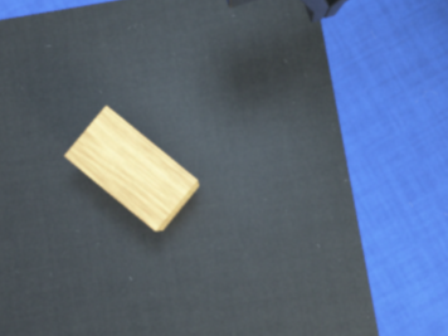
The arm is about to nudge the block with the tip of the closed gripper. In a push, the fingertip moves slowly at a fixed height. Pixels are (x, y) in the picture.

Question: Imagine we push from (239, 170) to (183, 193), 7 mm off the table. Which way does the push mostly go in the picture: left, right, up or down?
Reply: left

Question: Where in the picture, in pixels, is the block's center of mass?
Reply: (136, 171)

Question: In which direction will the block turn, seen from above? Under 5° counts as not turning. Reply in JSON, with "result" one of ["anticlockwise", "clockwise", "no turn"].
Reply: {"result": "clockwise"}
